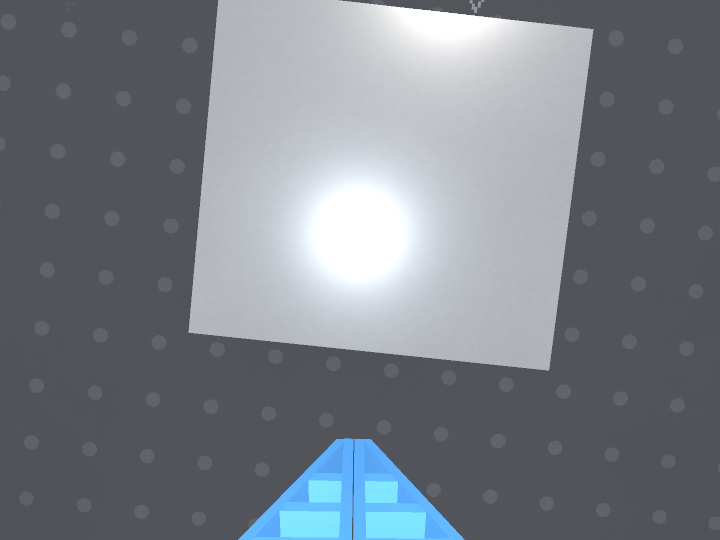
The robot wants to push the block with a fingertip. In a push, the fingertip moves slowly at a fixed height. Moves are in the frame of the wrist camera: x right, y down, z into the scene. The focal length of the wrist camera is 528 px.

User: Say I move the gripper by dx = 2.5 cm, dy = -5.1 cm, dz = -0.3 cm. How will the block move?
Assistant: It slides, and turns counterclockwise by about 30° (seen from above).
